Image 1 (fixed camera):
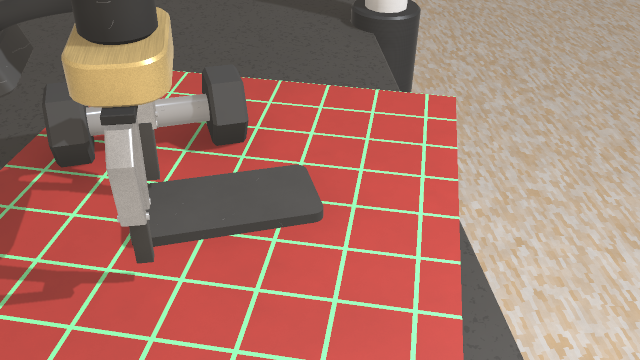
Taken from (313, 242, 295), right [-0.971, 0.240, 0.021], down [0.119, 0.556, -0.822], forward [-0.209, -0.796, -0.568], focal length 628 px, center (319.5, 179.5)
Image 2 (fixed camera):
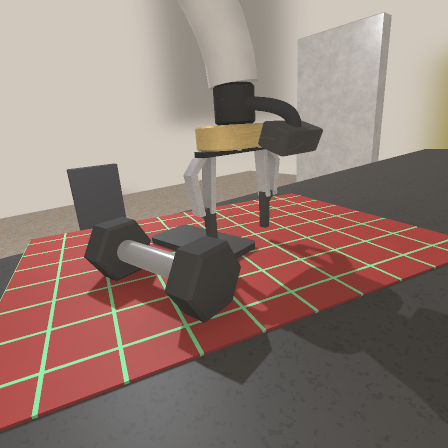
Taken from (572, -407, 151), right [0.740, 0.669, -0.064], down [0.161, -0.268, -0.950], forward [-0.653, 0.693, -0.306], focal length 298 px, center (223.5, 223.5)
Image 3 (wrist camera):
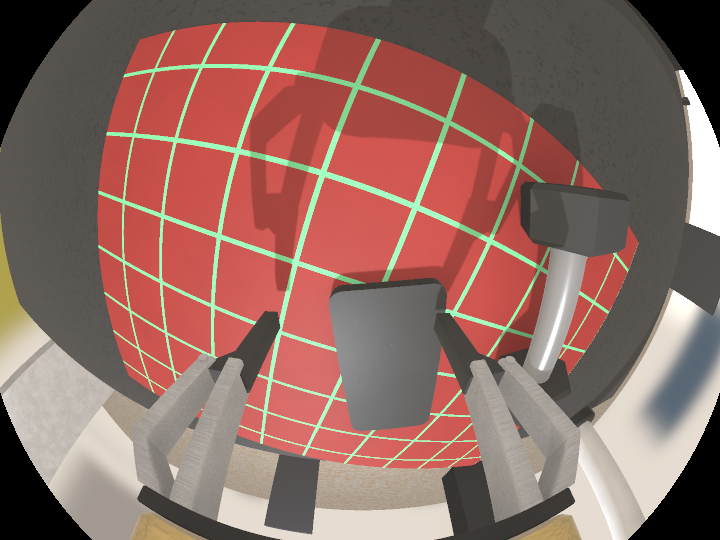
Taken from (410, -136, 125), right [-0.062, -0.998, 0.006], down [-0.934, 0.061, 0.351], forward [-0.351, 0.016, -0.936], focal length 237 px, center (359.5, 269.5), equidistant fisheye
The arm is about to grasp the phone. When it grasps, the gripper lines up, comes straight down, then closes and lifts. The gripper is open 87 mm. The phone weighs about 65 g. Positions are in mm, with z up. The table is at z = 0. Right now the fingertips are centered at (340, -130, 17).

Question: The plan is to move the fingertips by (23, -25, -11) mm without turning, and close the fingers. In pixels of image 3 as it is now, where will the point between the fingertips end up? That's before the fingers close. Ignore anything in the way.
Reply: (399, 272)

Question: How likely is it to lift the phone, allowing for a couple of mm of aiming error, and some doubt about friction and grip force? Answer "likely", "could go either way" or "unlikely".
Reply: unlikely
